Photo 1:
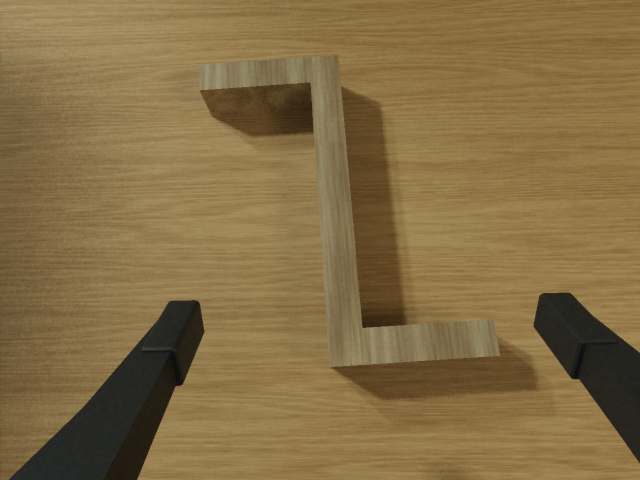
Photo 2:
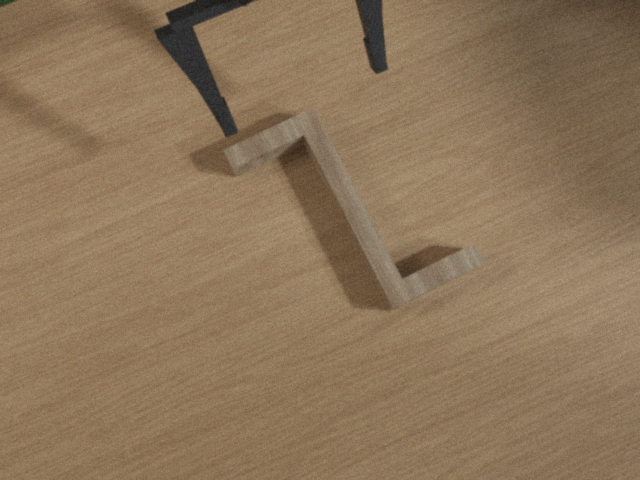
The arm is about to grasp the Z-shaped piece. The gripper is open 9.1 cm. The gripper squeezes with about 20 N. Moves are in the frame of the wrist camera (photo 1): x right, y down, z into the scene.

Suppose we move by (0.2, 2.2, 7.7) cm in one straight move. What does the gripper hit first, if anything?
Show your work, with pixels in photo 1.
Path of the gripper's tip: (367, 313) to (354, 334)
Height above the table: 9.0 cm to 0.9 cm
After 6.2 cm, a finger hits the Z-shaped piece at (485, 339).
Answer: The Z-shaped piece
